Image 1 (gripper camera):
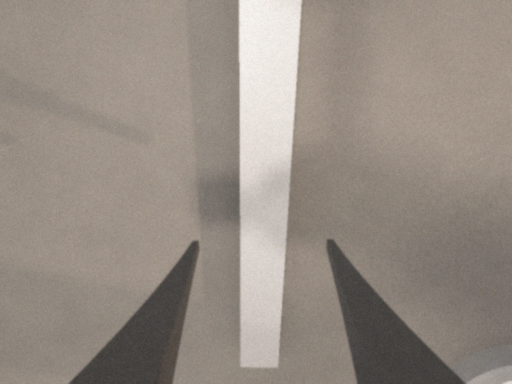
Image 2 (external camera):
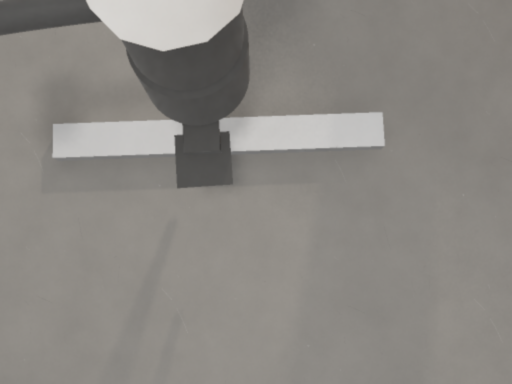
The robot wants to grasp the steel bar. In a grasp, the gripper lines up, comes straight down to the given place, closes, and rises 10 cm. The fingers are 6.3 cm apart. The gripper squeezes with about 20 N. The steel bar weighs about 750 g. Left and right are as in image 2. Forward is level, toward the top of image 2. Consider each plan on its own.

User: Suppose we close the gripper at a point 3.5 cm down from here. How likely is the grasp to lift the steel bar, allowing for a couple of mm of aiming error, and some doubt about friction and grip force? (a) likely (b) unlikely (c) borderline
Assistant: c

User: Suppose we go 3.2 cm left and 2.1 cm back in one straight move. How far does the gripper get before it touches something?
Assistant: All the way

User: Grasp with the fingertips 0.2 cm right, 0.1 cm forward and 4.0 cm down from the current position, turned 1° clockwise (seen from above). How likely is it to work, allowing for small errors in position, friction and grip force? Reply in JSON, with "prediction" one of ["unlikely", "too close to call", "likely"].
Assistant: {"prediction": "likely"}

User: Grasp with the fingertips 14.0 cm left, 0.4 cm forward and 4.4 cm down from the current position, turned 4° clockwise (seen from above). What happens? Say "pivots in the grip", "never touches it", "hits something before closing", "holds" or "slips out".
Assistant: never touches it

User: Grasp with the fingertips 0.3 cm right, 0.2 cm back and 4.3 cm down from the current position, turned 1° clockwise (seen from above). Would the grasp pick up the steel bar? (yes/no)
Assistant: yes

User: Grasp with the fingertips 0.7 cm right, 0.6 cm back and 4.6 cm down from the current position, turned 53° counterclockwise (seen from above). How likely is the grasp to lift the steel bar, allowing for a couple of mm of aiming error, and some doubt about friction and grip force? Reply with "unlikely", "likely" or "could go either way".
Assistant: unlikely

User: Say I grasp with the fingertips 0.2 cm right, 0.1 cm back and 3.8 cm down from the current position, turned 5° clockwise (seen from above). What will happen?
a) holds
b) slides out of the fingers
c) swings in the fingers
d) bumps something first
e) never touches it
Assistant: a

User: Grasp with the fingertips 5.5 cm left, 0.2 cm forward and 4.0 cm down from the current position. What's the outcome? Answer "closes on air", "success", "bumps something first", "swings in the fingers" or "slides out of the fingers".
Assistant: swings in the fingers

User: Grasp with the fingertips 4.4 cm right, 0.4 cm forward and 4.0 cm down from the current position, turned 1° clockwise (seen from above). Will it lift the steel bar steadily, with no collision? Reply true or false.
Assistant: false
